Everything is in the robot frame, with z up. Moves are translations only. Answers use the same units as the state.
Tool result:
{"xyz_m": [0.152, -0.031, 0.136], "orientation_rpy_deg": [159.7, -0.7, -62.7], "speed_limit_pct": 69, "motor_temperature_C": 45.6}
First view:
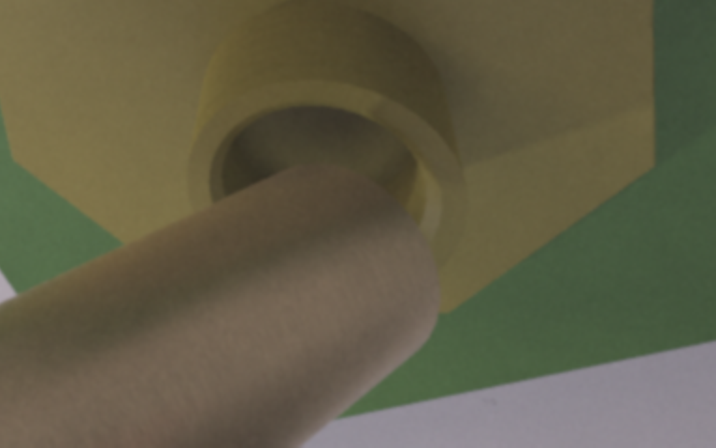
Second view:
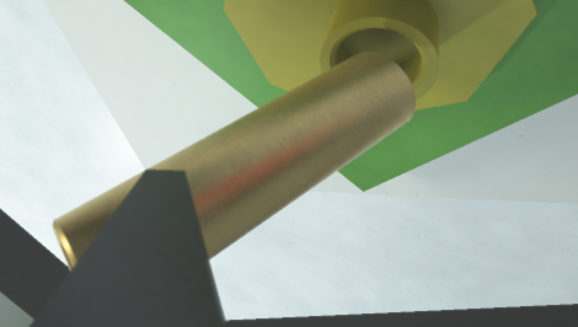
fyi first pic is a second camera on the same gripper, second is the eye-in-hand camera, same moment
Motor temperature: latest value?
45.6 C
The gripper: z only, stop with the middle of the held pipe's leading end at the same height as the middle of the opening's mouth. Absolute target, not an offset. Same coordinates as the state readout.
[0.152, -0.031, 0.119]
